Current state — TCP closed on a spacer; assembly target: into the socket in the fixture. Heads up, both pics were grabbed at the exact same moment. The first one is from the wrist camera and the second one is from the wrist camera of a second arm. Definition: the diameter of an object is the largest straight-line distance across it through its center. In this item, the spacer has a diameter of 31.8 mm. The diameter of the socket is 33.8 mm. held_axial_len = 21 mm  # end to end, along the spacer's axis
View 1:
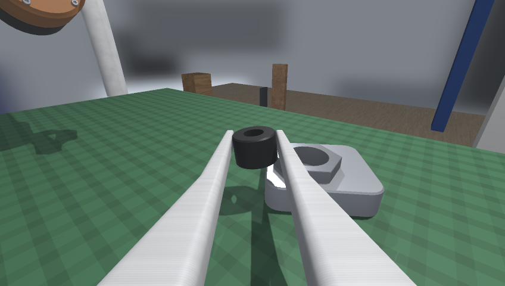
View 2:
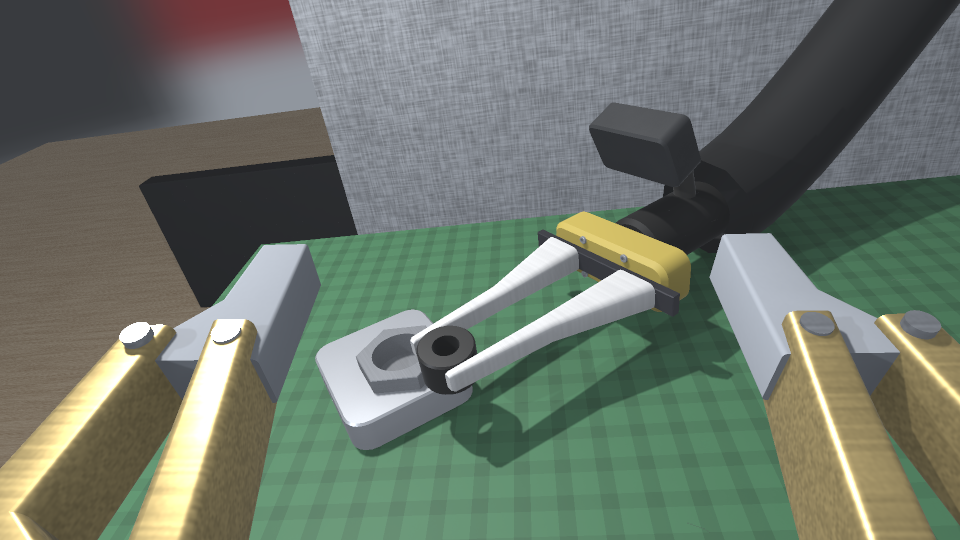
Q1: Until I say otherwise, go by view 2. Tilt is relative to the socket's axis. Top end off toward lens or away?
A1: toward
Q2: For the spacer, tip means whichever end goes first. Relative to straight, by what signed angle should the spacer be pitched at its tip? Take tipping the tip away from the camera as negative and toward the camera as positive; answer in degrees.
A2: +7°
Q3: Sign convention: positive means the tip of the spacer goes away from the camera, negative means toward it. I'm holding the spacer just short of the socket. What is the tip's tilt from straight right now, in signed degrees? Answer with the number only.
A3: 7
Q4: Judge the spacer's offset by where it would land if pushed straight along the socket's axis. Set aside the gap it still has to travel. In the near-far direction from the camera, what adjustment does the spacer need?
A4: Move it farther from the camera.
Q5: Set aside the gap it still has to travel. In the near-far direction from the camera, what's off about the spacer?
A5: It's too near the camera.
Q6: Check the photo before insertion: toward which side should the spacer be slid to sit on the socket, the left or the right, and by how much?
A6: The left, 25.9 mm
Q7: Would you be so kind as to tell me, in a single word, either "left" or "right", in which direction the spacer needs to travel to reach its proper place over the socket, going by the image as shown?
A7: left
